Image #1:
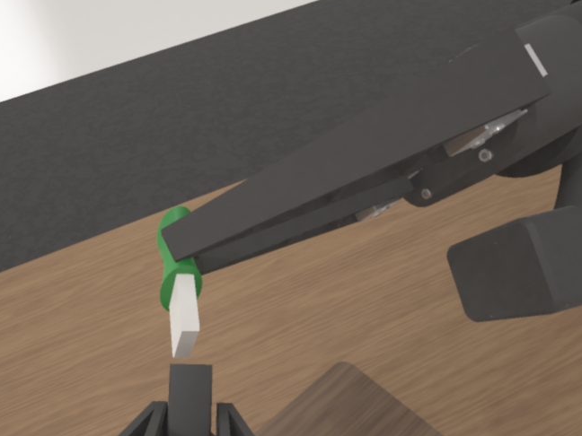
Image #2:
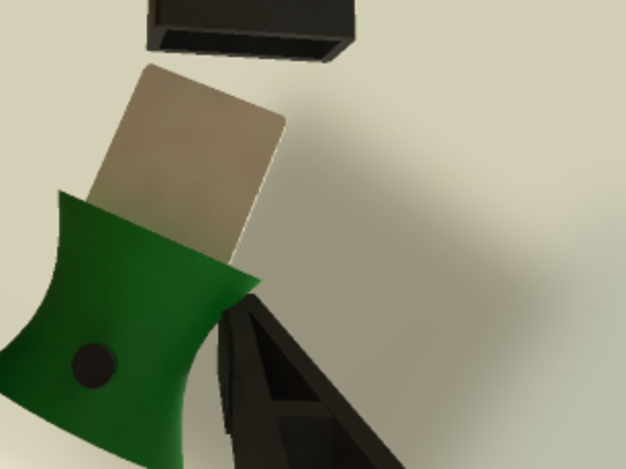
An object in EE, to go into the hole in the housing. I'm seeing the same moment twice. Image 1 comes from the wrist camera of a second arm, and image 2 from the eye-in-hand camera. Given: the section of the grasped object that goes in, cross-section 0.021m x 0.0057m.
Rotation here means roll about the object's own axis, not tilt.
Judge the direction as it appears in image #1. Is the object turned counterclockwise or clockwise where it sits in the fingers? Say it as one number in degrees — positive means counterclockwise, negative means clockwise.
-8
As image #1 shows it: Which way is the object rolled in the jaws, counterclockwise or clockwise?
clockwise
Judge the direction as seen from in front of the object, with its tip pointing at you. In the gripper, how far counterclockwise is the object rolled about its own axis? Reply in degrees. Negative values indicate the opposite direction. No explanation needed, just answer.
-8
